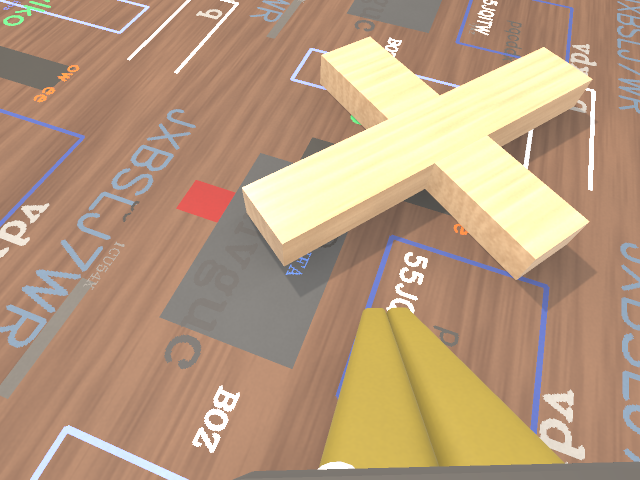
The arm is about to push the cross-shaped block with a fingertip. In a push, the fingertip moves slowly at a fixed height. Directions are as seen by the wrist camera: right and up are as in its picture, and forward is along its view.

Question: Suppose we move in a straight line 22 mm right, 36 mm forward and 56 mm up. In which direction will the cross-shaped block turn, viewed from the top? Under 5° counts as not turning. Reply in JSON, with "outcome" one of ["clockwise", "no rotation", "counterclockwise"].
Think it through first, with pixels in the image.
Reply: The push goes from (384, 326) to (432, 137).
In the image, it goes mostly up.
The center of mass is at (432, 141).
The push's line passes through the center of mass.
Pushing up, through the center of mass, slides it with almost no turn.
Answer: {"outcome": "no rotation"}
